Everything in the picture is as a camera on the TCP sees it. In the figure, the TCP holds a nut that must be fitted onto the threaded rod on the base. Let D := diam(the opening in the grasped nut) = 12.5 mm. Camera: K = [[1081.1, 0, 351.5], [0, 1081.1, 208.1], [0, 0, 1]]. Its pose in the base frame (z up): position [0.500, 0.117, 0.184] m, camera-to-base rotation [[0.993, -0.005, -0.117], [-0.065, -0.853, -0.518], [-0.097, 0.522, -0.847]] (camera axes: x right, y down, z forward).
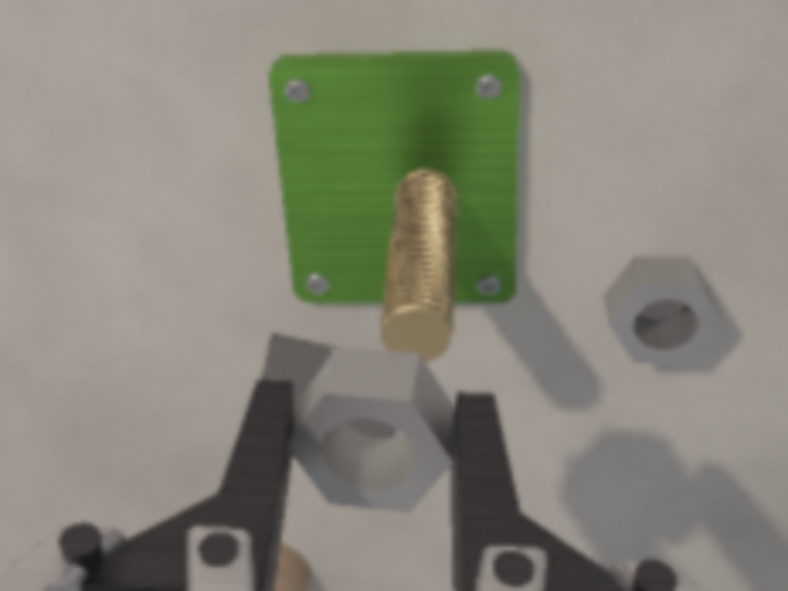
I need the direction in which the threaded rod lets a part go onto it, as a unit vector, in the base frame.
[0.00, 0.00, -1.00]
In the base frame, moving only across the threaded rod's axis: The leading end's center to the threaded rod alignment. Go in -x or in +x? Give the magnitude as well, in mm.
3.8 mm +x
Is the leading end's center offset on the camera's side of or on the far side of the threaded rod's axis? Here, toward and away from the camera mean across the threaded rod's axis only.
camera's side
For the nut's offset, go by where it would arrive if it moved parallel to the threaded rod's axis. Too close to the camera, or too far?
Too close.
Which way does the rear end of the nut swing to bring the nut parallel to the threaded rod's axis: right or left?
right
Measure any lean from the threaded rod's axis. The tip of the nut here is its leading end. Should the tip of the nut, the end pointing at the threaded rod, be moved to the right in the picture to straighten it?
No
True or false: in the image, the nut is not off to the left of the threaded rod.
False
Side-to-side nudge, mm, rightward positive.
4.5 mm
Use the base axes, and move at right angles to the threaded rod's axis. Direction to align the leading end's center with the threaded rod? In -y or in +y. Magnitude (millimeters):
6.6 mm -y
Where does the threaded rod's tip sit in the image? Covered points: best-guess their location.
(416, 336)
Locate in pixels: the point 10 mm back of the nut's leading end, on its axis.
(368, 453)
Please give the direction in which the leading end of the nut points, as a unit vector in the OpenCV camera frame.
[0.16, -0.49, 0.85]
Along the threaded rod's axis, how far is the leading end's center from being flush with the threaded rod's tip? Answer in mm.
23.6 mm
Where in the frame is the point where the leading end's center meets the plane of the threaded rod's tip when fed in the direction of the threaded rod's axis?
(390, 303)
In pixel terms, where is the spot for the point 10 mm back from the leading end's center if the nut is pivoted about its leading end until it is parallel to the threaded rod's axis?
(373, 455)
